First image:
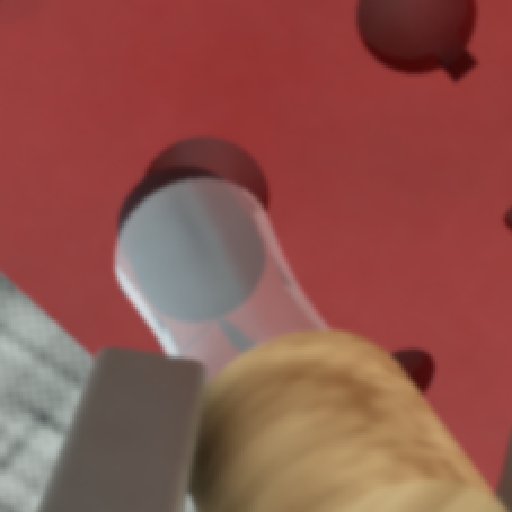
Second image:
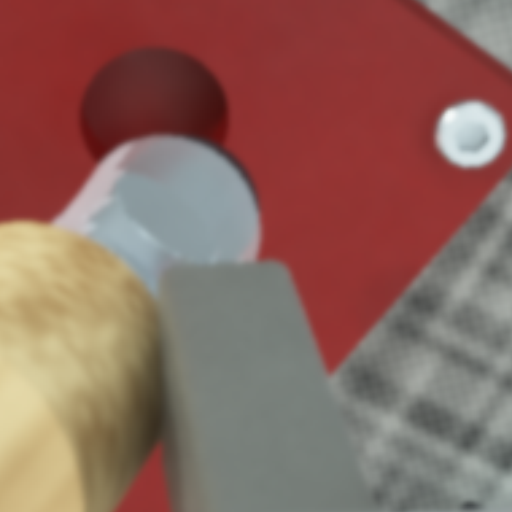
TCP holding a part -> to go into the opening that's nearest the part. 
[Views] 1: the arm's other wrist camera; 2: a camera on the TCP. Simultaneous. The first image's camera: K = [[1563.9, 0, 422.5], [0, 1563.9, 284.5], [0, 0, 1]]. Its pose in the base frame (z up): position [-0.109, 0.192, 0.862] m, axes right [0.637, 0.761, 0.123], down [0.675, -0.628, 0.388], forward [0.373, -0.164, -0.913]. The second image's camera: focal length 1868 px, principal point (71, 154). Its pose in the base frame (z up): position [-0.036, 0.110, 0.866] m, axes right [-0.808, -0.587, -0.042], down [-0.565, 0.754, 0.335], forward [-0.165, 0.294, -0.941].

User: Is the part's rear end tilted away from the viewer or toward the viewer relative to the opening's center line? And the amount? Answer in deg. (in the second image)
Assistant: Toward, 5°

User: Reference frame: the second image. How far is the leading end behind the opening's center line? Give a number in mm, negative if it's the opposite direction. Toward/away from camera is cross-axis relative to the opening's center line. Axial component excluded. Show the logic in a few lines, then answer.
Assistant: The second image: leading end at (191, 203), opening at (154, 118)
The first image: leading end at (176, 218), opening at (204, 197)
Let g be the gap along the axis, d the offset away from the second image's camera, and s the offset to the right in the second image
s ≈ 3.0 mm
In the second image it looks 7.1 mm out along the axis: 0.32 g + 0.95 d - 0.03 s = 7.1
In the first image it looks 2.1 mm out along the axis: 0.34 g - 0.93 d - 0.13 s = 2.1
Solving: g = 14.6 mm, d = 2.7 mm
So: 2.7

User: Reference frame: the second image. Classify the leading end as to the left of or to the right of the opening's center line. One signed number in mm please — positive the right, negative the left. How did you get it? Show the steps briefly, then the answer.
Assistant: Leading end at (191, 203), opening at (154, 118)
Gap along the axis ≈ 14.6 mm
Pushed straight in, it lands at (188, 145)
Its miss has a component of 33.5 px to the right
Scale that way ≈ 11.01 px/mm
Offset = 33.5 / 11.01 = 3.0 mm
So: 3.0
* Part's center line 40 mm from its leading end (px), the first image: (309, 454)
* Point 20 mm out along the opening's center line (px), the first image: (204, 269)
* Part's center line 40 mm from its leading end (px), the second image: (25, 375)
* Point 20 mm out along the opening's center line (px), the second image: (154, 197)
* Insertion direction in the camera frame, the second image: [0.04, -0.33, 0.94]
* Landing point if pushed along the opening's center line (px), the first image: (179, 170)

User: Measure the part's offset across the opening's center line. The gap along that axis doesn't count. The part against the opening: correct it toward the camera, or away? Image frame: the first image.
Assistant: away
